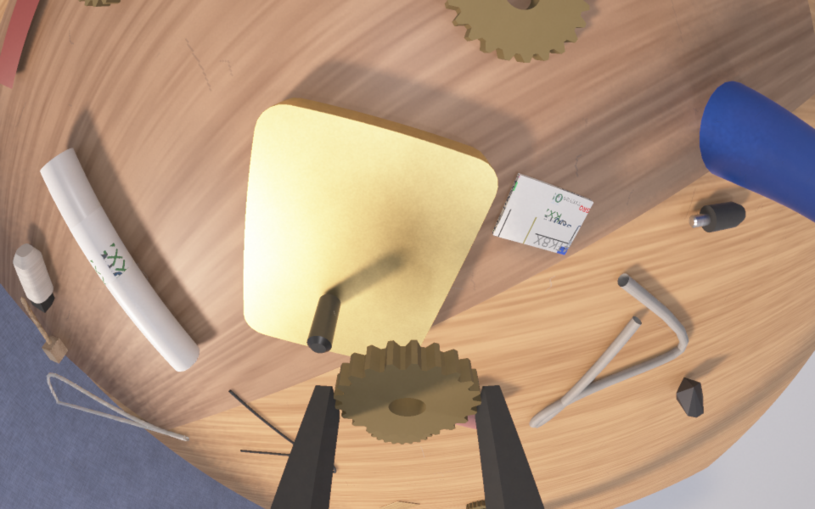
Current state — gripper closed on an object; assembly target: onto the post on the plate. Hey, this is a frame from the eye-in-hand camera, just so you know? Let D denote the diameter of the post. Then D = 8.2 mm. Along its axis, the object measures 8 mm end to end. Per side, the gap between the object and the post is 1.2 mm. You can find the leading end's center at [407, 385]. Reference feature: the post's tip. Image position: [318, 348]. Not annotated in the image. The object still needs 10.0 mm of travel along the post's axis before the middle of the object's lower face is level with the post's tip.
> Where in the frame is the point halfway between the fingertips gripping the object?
[407, 401]
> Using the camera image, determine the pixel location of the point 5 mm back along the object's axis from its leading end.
[407, 399]
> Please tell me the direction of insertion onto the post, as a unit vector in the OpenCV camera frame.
[0.00, -0.56, 0.83]
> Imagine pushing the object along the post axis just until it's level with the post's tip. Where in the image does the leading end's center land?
[407, 359]
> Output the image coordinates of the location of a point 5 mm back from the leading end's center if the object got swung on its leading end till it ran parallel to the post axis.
[407, 399]
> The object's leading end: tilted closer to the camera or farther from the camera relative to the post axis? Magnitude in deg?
0°
